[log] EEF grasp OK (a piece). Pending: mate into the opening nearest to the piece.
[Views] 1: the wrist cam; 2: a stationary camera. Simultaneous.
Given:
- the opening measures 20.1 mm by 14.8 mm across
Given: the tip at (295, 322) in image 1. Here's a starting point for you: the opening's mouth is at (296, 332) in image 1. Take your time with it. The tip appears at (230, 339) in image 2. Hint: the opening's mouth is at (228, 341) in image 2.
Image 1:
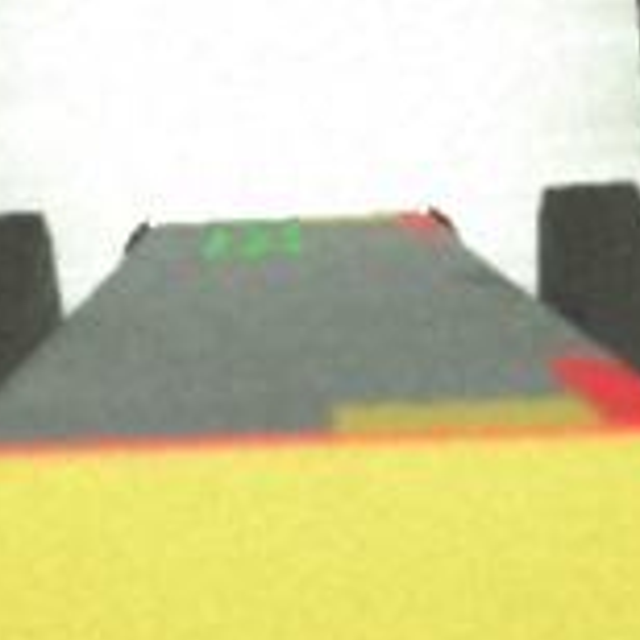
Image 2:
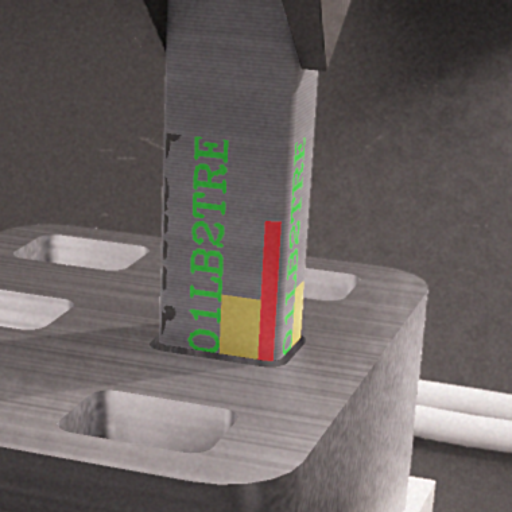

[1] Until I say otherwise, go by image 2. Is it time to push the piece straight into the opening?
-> Yes. It's lined up and straight, so slide it straight in.

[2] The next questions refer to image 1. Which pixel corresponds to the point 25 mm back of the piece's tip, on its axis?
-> (300, 379)

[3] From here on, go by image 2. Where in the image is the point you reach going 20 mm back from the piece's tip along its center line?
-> (236, 200)

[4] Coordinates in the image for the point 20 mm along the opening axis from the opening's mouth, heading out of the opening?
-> (234, 202)

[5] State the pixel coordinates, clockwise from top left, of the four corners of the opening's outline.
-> (143, 348), (180, 316), (311, 335), (281, 369)

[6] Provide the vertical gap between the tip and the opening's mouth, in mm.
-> 0.2 mm

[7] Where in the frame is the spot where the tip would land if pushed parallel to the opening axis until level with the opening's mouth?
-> (230, 340)

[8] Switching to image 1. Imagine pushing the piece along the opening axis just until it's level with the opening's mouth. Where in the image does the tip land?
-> (295, 322)
